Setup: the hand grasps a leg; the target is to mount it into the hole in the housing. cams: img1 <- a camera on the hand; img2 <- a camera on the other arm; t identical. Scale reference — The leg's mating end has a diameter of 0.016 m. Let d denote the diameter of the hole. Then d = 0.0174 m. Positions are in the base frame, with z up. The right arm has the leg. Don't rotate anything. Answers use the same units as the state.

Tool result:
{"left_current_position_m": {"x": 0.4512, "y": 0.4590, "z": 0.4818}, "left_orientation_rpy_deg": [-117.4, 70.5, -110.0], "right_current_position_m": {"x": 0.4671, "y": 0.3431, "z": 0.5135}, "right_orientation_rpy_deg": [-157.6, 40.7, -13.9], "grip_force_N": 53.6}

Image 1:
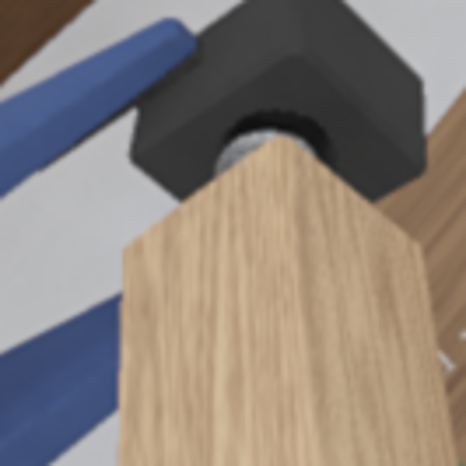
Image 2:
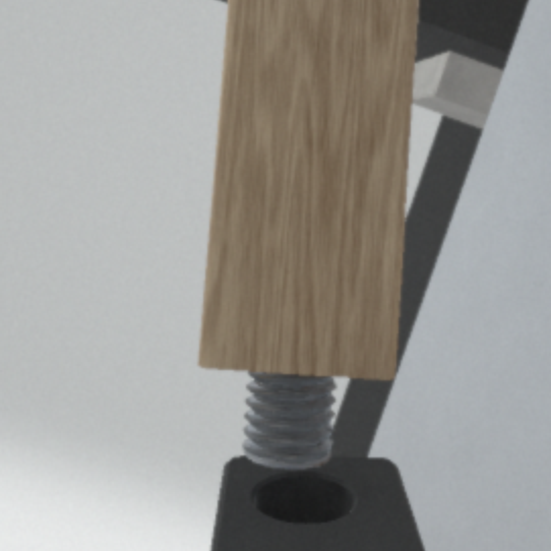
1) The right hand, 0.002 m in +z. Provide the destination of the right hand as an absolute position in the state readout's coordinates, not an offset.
{"x": 0.4671, "y": 0.3431, "z": 0.5155}

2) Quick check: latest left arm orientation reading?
[-117.4, 70.5, -110.0]
